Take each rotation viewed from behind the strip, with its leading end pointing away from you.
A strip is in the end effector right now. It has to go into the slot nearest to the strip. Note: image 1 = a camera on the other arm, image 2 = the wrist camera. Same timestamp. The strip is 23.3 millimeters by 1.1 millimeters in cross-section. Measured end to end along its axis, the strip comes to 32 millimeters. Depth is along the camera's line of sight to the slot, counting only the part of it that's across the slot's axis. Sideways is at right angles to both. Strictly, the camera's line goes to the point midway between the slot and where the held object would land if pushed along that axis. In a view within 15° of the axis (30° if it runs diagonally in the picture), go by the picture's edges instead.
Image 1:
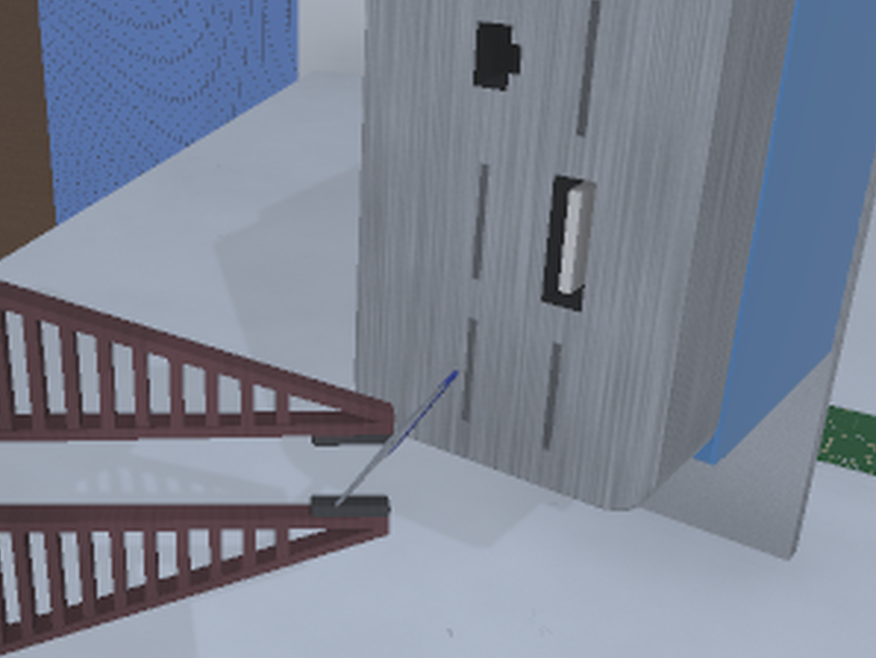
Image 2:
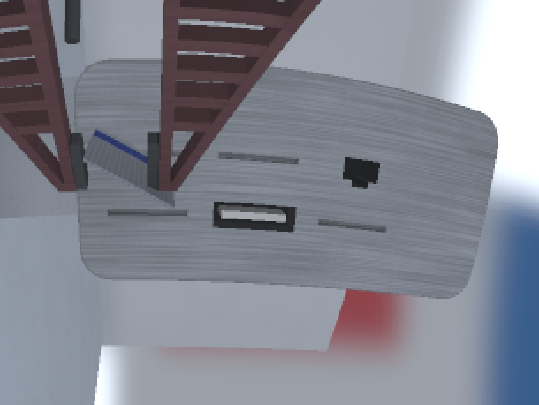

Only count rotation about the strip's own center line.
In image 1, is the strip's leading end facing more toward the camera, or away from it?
away
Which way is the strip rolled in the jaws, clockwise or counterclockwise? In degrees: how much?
clockwise, 31°
